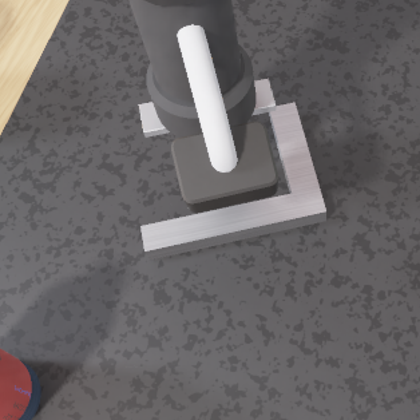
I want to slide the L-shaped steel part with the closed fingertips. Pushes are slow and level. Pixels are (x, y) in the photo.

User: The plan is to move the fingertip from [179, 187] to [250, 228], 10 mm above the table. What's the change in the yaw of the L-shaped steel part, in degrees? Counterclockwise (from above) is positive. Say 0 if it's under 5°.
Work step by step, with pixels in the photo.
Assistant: In the photo, it goes mostly right.
The center of mass is at [257, 196].
The push's line passes below the center of mass.
Pushing right, below the center of mass, turns it counterclockwise.
Answer: 18
